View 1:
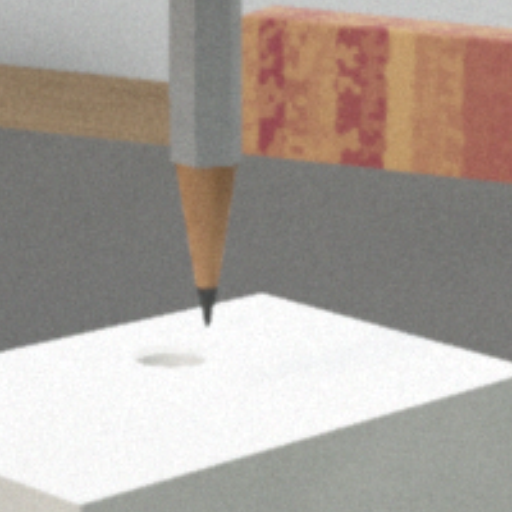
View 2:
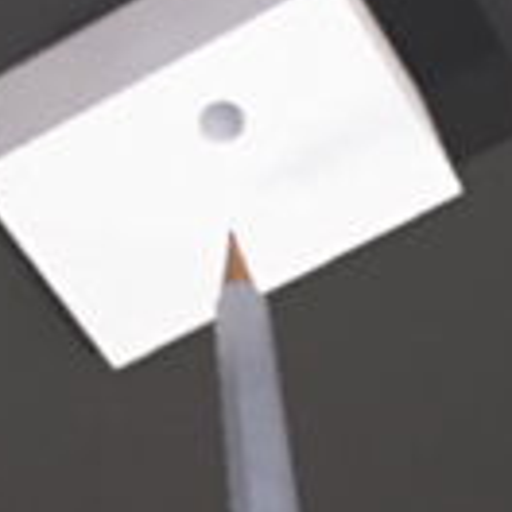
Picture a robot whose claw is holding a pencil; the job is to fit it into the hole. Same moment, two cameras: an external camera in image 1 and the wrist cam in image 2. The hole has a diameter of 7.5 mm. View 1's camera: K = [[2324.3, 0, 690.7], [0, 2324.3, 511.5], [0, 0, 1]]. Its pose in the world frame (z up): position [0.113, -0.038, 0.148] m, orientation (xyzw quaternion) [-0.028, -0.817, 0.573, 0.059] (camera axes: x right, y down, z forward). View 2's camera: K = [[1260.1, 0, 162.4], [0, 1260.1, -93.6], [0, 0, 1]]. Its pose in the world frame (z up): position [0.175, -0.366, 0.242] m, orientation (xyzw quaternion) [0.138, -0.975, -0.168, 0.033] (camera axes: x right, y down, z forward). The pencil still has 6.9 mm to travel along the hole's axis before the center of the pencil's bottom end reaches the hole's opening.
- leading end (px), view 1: (207, 326)
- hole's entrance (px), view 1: (171, 356)
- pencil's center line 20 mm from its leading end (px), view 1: (206, 127)
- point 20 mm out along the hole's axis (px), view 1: (169, 169)
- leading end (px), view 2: (231, 229)
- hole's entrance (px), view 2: (222, 124)
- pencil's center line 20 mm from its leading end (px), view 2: (241, 316)
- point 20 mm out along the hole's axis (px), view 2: (231, 199)
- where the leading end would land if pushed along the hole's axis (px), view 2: (227, 202)
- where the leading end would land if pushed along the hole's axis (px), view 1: (207, 392)
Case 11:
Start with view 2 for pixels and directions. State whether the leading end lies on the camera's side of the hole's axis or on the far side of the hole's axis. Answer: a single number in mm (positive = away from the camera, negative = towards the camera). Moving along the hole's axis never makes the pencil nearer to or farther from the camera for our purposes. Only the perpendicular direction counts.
13.5
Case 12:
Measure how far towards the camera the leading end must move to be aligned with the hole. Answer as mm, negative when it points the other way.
13.5
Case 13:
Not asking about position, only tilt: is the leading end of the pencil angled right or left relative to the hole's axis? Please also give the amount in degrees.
0 deg
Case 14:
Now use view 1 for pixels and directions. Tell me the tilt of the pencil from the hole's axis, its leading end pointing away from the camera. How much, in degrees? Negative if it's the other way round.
0
